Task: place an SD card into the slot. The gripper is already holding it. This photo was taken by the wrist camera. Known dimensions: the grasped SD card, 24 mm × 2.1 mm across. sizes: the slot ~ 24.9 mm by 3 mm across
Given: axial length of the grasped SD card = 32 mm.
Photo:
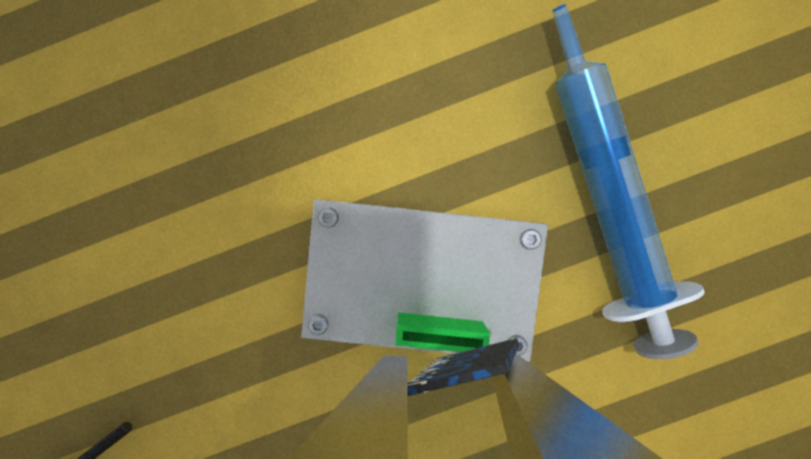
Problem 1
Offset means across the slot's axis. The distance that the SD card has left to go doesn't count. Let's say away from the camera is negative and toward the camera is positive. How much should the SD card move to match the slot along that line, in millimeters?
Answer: +3.5 mm

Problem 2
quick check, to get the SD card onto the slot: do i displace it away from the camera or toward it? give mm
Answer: toward the camera, 3.5 mm

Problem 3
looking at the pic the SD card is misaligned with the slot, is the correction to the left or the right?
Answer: to the left

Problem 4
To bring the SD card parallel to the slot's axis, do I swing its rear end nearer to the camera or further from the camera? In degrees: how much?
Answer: Further, 14°

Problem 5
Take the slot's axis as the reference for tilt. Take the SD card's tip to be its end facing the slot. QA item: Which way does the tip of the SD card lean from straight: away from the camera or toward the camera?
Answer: The tip leans 14° away from the camera.

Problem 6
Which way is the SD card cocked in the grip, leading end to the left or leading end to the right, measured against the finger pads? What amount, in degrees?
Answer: Right, 19°

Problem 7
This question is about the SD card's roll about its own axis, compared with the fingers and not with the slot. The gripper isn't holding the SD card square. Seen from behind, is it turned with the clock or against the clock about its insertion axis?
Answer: It's turned against the clock.

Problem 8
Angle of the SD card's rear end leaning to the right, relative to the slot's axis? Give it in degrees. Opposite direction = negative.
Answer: -15

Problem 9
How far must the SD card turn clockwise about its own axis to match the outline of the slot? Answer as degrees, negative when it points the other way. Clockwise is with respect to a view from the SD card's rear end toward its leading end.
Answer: 25

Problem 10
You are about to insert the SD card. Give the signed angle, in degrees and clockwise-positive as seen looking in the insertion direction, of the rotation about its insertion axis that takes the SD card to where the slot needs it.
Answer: +25°

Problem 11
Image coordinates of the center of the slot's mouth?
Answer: (442, 339)

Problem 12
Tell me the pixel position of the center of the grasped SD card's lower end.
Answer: (477, 351)

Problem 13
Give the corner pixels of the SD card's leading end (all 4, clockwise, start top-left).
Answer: (437, 357), (517, 337), (519, 345), (440, 364)

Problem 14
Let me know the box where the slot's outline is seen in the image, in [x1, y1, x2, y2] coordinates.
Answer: [402, 330, 483, 348]

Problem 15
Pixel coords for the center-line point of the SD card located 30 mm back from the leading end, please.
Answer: (454, 378)

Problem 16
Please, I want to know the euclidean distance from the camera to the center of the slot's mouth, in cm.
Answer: 14.1 cm

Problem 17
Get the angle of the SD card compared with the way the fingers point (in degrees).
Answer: 28°

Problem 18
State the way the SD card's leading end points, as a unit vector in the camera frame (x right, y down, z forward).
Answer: [0.32, 0.06, 0.94]

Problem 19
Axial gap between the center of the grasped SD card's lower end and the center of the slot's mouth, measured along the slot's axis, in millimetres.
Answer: 9.2 mm

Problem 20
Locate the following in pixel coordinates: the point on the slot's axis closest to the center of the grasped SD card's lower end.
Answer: (445, 350)

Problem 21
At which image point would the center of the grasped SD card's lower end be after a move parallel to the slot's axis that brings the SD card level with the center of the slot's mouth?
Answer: (472, 341)
